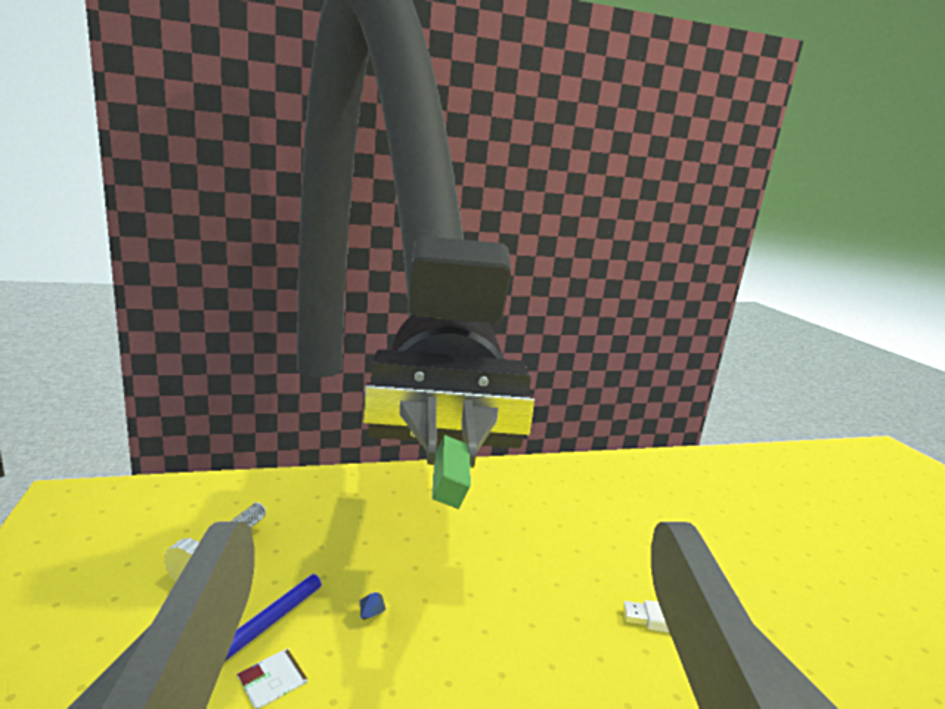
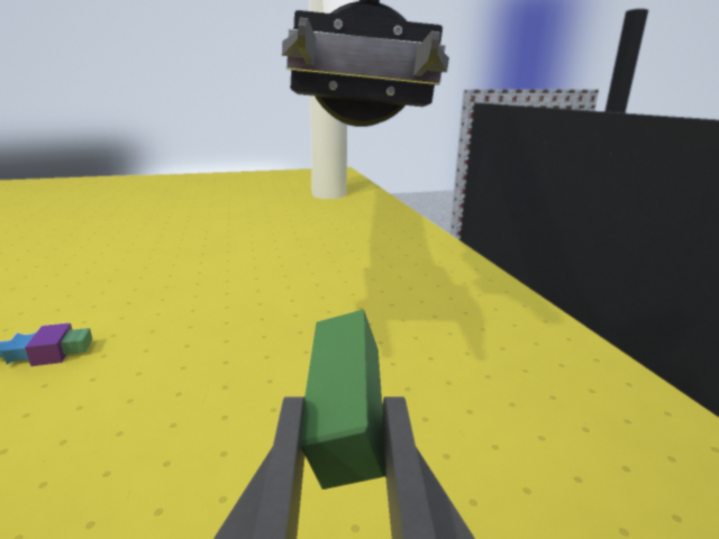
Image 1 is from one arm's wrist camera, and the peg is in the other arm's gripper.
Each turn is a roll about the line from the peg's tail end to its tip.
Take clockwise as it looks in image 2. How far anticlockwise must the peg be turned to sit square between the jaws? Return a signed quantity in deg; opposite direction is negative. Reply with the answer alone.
-18
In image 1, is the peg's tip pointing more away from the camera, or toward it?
Toward
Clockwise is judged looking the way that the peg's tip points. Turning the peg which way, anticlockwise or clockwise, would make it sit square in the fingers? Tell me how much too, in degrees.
18 degrees clockwise
